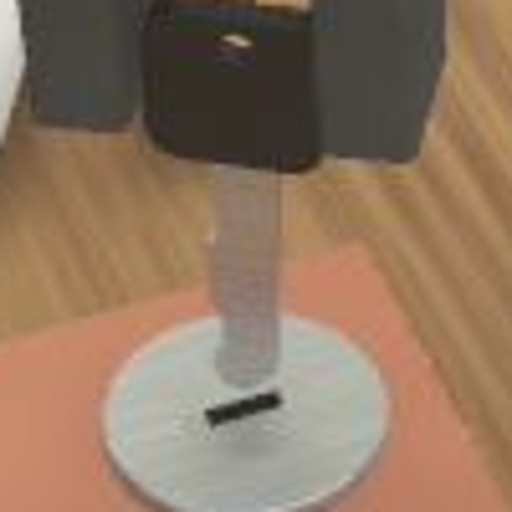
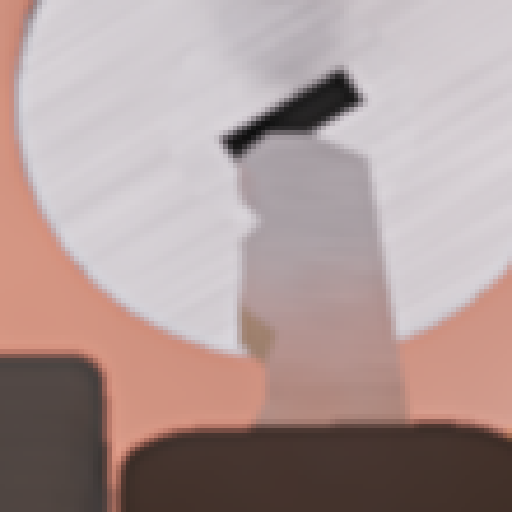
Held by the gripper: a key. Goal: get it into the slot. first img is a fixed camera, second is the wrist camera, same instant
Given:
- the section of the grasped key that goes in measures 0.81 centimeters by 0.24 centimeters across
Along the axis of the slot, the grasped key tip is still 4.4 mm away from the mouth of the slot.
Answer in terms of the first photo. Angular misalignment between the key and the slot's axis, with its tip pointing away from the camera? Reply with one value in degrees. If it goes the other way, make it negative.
1
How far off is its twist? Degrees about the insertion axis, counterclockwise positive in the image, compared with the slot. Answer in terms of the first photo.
-32
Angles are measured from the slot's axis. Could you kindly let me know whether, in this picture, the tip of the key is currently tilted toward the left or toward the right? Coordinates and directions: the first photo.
The tip is tilted toward the left.
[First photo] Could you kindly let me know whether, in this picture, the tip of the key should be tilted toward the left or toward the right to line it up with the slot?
The tip should be tilted toward the right.
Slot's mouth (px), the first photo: (243, 408)
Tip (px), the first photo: (241, 380)
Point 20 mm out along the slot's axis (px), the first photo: (231, 272)
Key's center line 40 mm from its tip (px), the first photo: (237, 90)
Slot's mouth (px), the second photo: (292, 120)
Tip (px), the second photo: (291, 155)
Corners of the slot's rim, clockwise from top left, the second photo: (216, 137), (343, 64), (368, 102), (241, 174)
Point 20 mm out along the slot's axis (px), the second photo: (286, 290)
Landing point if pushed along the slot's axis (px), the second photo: (292, 121)
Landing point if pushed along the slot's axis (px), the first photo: (244, 409)
